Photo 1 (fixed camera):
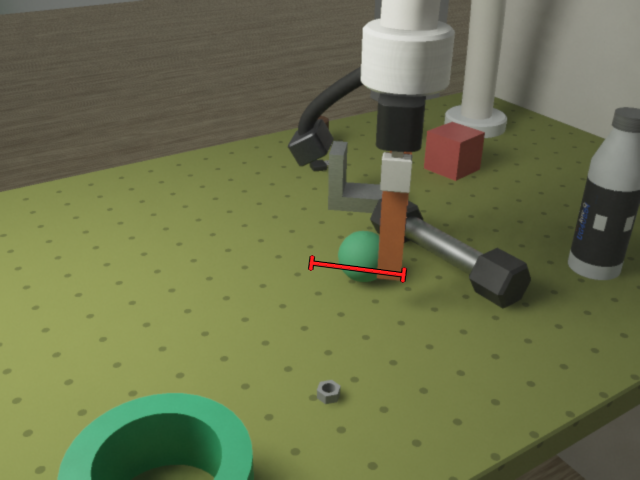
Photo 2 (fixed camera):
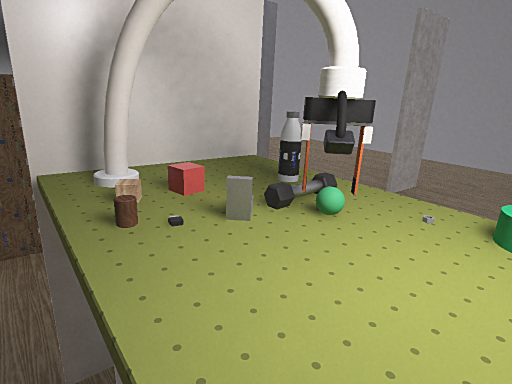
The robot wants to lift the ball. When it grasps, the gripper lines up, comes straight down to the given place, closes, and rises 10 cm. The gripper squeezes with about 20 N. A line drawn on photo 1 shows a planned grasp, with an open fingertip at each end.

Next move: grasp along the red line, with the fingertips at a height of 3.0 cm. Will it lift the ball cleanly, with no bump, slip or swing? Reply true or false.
false
